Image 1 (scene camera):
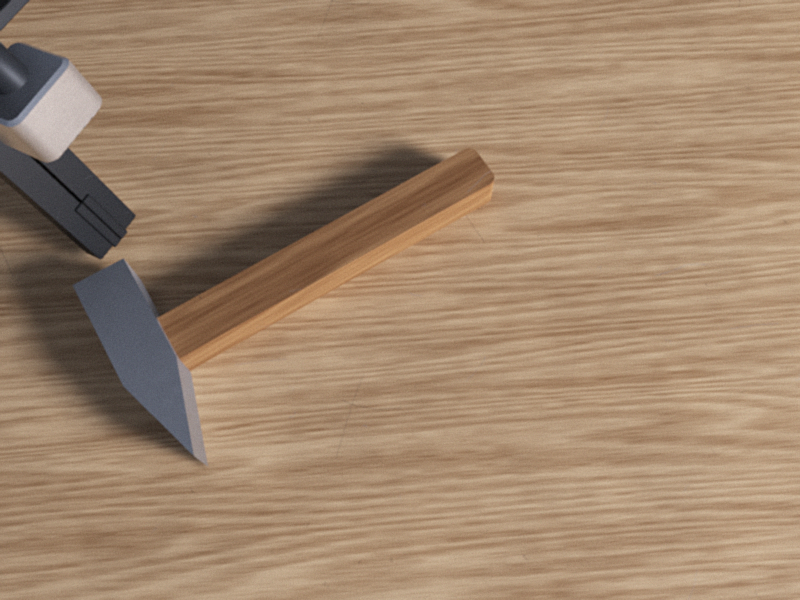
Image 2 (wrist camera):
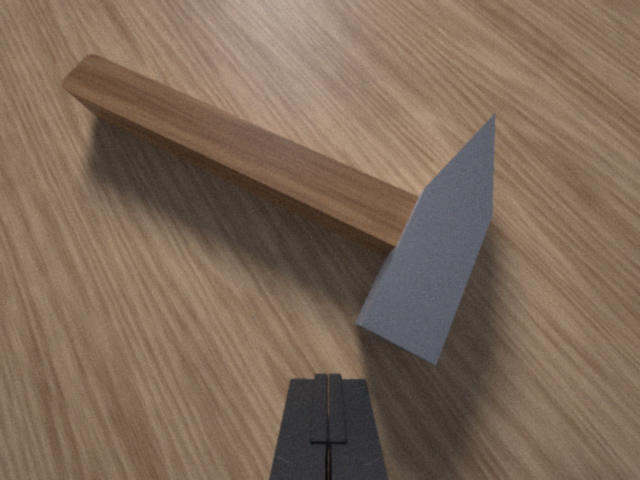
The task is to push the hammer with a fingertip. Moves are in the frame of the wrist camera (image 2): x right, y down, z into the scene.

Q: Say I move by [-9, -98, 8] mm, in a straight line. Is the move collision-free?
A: No.
